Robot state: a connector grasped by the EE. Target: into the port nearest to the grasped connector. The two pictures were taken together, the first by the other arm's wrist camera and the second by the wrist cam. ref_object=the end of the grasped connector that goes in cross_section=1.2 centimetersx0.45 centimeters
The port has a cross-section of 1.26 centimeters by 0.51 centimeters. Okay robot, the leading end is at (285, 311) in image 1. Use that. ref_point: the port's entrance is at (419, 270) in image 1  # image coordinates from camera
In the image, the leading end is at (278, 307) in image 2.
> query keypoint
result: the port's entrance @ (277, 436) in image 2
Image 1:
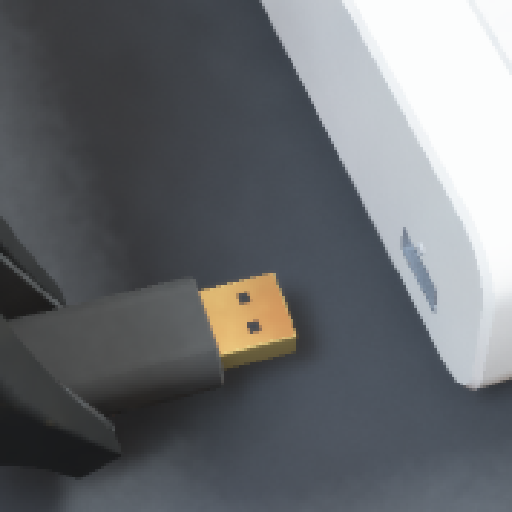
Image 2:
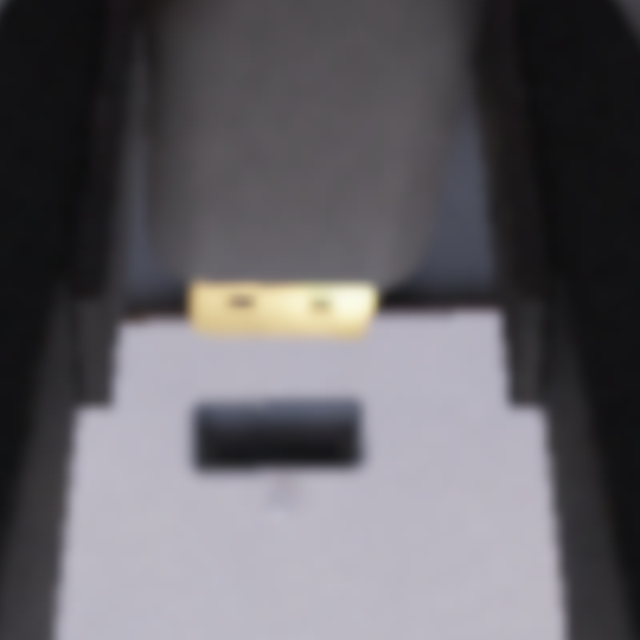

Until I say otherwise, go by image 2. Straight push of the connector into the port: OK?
No. Swing the connector's tail end 3 degrees left, pivoting on its leading end. Move the connector 1 mm closer to the camera. Then slide it straight in.
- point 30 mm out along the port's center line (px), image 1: (233, 326)
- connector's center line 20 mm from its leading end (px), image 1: (155, 344)
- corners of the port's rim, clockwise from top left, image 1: (404, 229), (436, 291), (434, 311), (402, 249)
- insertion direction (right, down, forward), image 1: [0.93, -0.29, 0.24]
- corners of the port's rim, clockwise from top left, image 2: (195, 406), (357, 401), (361, 465), (195, 471)
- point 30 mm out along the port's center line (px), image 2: (272, 262)
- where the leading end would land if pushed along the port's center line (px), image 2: (281, 427)
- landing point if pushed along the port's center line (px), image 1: (418, 271)
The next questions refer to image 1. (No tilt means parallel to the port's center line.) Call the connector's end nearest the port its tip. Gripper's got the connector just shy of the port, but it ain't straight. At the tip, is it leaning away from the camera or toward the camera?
Toward
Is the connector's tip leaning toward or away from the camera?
It's leaning toward the camera.
